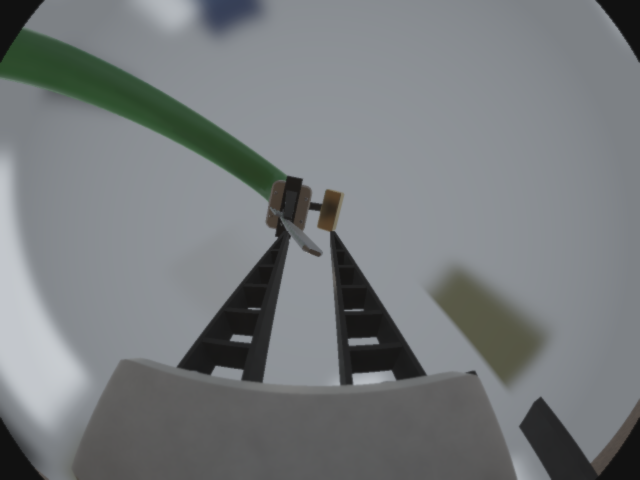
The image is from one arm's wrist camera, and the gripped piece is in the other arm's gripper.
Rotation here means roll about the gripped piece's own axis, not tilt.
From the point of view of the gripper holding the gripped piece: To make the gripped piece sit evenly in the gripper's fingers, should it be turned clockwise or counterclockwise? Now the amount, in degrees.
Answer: clockwise, 16 degrees
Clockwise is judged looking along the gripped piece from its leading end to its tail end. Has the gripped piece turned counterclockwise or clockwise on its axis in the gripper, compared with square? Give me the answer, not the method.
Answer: clockwise
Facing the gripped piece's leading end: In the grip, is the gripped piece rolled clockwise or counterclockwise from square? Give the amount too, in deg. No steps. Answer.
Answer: clockwise, 16 degrees
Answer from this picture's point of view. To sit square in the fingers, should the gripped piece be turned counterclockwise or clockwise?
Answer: counterclockwise
